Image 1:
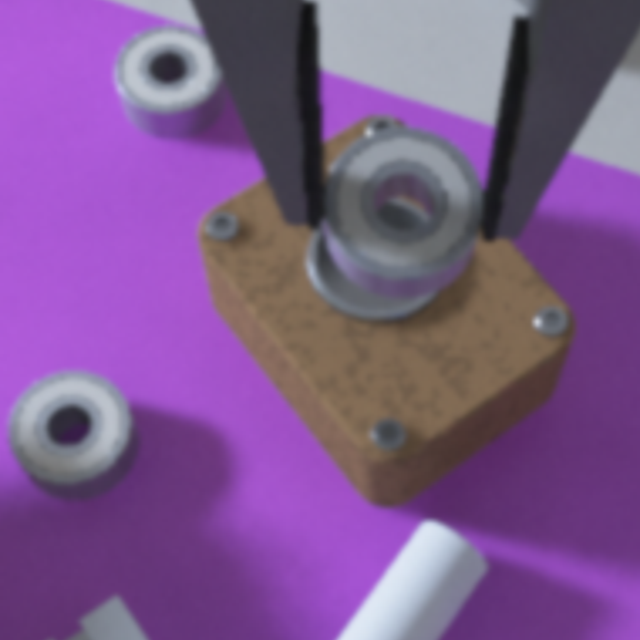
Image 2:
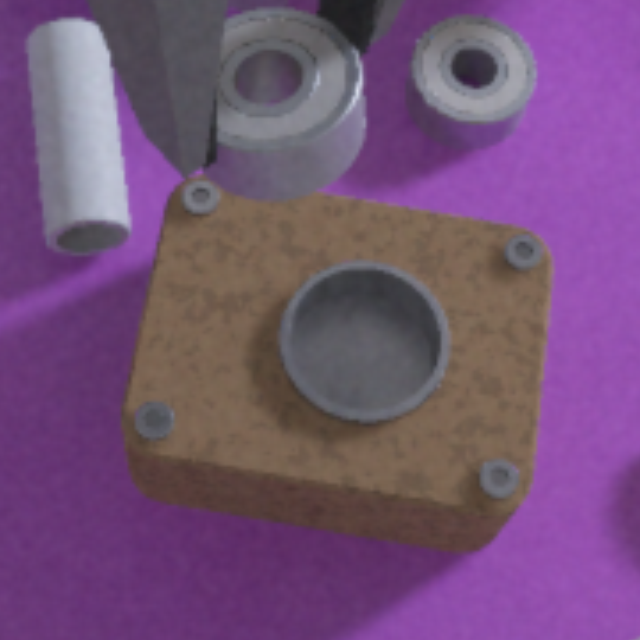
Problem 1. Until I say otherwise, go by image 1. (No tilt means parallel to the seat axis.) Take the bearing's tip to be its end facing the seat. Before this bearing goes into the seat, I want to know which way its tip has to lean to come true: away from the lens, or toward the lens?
Toward the lens
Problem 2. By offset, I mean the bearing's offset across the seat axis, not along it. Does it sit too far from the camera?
No.
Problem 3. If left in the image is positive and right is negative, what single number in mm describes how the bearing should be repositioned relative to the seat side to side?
+4 mm
